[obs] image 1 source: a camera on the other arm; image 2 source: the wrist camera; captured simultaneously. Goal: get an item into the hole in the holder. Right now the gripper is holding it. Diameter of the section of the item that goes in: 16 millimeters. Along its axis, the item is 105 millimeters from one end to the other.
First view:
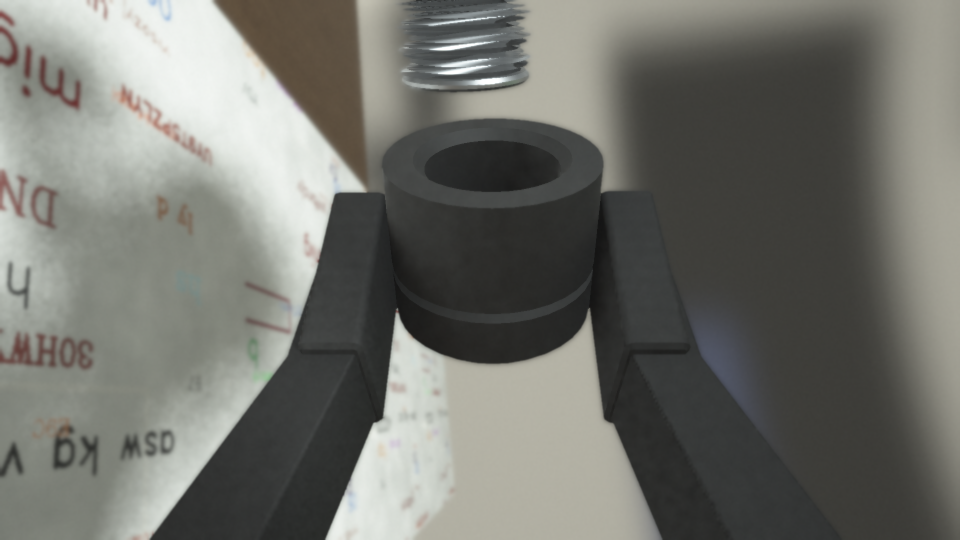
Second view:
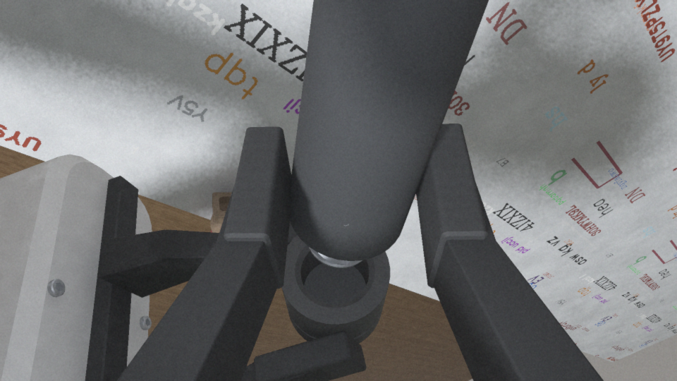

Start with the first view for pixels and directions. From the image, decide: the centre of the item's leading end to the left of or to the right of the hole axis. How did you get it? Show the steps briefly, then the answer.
Tip at (466,81), hole at (492,156)
Gap along the axis ≈ 9.0 mm
Pushed straight in, it lands at (467,151)
Its miss has a component of 24.3 px to the left
Scale that way ≈ 7.8 px/mm
Offset = 24.3 / 7.8 = 3.1 mm
Final answer: left
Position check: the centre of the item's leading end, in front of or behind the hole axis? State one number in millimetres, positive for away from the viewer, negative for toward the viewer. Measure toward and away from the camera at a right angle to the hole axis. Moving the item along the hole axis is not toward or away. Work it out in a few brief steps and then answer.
The first view: tip at (466,81), hole at (492,156)
The second view: tip at (338,240), hole at (334,269)
Let g be the gap along the axis, d the offset away from the first view's camera, and s the offset to the right in the first view
s ≈ -3.1 mm
In the first view it looks 8.9 mm out along the axis: 0.92 g + 0.39 d + 0.01 s = 8.9
In the second view it looks 1.0 mm across the axis (right is positive): 0.98 d + 0.22 s = 1.0
Solving: g = 9.0 mm, d = 1.7 mm
Final answer: 1.7
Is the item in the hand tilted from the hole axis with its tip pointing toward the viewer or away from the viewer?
toward
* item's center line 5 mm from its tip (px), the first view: (464,37)
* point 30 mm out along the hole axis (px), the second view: (334,204)
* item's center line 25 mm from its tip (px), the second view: (355,174)
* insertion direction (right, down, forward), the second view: [-0.01, 0.57, 0.82]
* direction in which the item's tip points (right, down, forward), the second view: [-0.13, 0.60, 0.79]
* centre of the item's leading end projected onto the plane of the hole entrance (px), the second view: (338,256)
